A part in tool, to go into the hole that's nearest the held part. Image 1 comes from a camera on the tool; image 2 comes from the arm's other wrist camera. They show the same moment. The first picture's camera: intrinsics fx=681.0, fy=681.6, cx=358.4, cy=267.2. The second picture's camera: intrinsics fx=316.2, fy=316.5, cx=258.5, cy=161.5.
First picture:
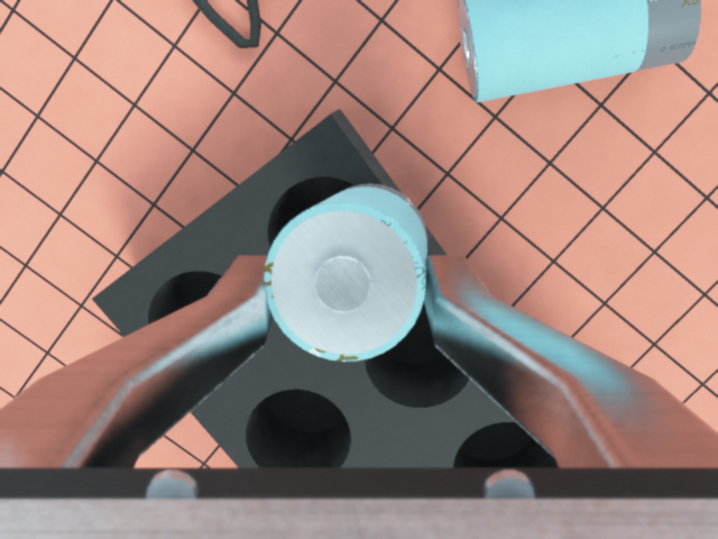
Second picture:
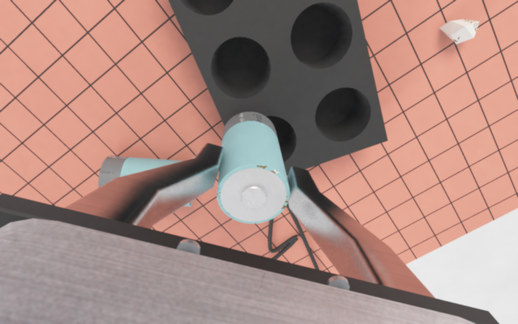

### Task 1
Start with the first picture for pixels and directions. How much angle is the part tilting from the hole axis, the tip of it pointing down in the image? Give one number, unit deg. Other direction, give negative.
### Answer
+5.1
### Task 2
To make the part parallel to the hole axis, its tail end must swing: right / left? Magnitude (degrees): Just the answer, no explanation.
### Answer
Right, 3.3°
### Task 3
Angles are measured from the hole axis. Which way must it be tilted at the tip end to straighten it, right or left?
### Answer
left
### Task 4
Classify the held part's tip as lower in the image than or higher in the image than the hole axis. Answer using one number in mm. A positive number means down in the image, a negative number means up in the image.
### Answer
+1
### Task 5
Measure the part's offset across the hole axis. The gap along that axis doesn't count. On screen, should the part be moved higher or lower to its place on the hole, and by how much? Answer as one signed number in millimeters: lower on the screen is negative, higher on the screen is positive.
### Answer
+1 mm
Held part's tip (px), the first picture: (370, 240)
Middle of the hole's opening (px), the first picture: (325, 234)
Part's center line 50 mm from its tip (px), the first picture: (349, 273)
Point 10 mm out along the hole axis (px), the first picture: (321, 242)
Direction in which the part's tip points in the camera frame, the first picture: [0.11, -0.18, 0.98]
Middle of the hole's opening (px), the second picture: (269, 142)
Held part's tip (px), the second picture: (249, 136)
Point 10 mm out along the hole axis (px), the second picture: (270, 148)
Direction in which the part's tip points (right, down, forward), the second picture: [-0.06, -0.51, 0.86]
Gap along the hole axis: 3 mm
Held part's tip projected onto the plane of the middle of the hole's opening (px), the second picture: (249, 135)
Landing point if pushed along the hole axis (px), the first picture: (370, 238)
